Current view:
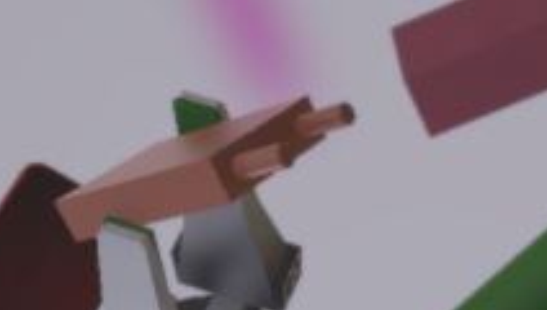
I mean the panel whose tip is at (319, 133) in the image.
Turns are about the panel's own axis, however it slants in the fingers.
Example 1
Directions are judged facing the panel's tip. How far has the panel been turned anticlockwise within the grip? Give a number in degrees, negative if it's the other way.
-23
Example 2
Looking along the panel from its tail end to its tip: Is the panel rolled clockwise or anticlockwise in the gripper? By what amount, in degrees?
23° anticlockwise
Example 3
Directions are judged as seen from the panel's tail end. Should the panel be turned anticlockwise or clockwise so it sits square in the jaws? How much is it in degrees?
23° clockwise
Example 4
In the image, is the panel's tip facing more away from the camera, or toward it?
Toward
